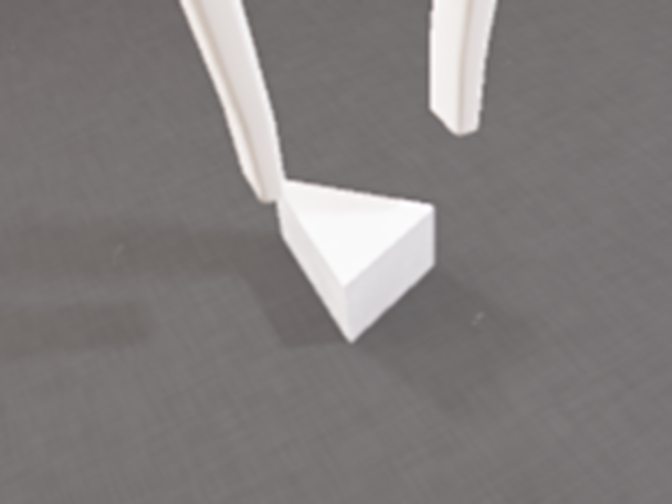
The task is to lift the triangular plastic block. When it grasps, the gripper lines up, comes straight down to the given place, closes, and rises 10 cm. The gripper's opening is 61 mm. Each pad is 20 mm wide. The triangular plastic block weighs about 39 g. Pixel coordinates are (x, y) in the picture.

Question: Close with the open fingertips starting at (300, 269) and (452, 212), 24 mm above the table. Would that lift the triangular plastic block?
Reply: Yes.
